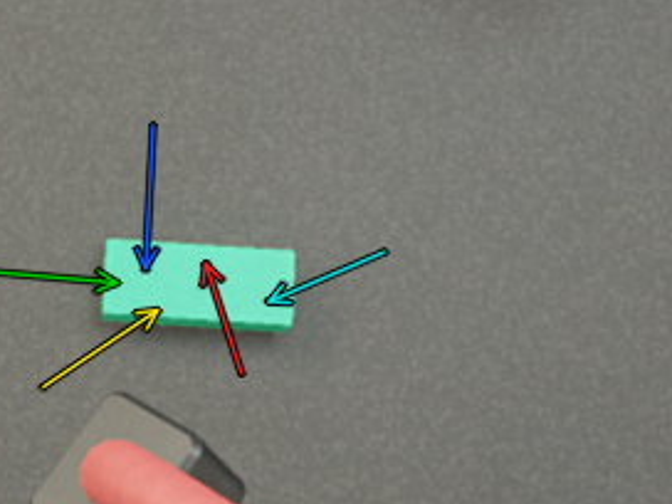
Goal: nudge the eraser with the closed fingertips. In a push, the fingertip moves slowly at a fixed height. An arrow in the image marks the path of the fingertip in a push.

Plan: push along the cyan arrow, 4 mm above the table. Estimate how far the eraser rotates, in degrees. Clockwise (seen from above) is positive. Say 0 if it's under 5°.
12
